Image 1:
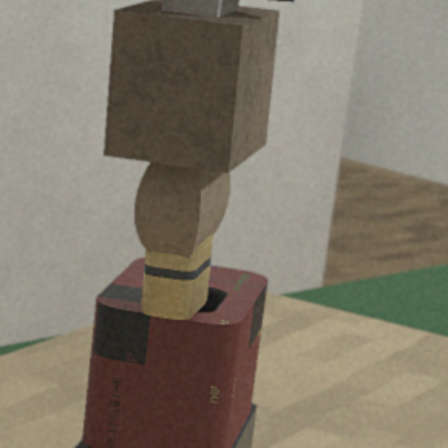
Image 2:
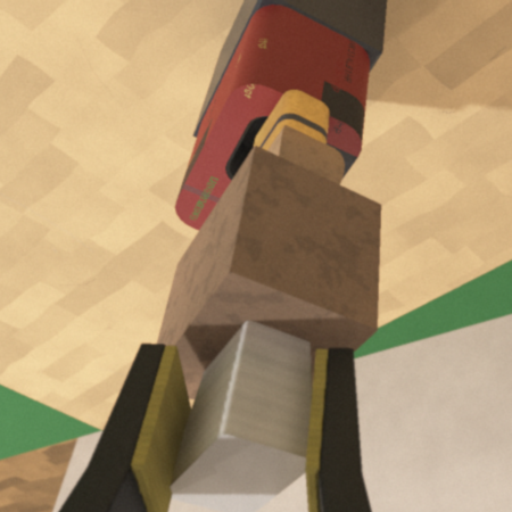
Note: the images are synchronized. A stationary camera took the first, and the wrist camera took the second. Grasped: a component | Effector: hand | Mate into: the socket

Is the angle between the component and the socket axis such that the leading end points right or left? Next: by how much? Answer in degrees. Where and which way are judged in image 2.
Left, 1.5 deg

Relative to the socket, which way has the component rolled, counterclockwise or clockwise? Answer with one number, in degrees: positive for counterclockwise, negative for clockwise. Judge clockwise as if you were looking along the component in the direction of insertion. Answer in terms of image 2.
-2.9

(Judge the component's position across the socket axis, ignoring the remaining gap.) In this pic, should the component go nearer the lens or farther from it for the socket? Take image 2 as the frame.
Farther

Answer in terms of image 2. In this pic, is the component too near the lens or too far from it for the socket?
Too near

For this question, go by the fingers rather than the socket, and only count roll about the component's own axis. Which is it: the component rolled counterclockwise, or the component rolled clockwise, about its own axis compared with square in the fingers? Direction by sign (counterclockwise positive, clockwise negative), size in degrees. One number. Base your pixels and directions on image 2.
-30.8
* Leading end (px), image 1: (174, 307)
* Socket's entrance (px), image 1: (188, 297)
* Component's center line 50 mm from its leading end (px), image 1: (194, 79)
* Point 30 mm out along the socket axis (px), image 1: (204, 167)
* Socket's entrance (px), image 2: (267, 157)
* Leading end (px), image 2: (291, 124)
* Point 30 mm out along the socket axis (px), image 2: (246, 249)
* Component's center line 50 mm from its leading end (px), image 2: (265, 294)
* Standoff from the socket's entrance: 0.6 mm
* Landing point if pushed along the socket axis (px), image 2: (292, 123)
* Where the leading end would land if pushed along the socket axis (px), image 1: (173, 309)
